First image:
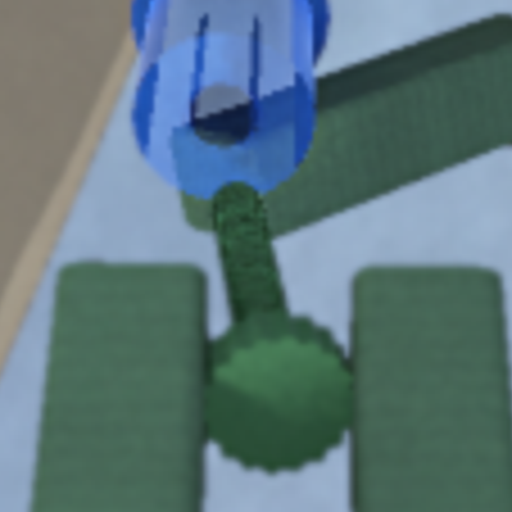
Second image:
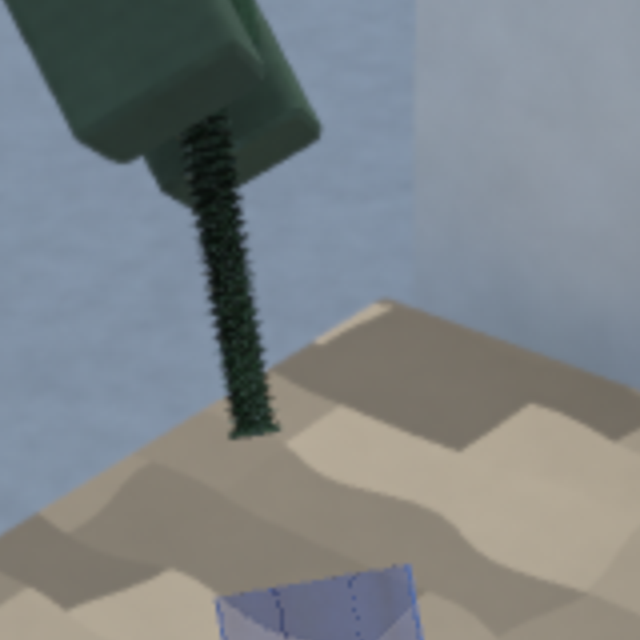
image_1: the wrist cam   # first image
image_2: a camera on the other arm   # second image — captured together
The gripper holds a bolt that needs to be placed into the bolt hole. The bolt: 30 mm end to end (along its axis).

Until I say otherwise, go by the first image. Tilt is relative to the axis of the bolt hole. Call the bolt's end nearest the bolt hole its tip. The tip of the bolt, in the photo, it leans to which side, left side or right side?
left

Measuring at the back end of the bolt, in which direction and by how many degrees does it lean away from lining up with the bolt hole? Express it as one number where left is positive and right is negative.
-6.5°

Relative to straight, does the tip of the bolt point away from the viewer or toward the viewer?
away

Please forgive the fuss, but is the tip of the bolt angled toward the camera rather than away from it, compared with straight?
No

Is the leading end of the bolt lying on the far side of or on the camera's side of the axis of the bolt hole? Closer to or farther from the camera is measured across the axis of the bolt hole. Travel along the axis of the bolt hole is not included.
Far side
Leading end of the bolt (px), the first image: [235, 204]
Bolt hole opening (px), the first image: [223, 118]
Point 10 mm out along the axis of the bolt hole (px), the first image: [219, 174]
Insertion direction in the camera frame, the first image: [0.00, -0.44, 0.90]
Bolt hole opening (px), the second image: [312, 581]
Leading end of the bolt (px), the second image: [255, 435]
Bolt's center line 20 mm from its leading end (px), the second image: [206, 146]
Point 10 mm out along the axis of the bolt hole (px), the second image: [288, 441]
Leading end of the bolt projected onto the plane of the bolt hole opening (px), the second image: [281, 586]
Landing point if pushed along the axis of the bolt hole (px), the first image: [239, 142]
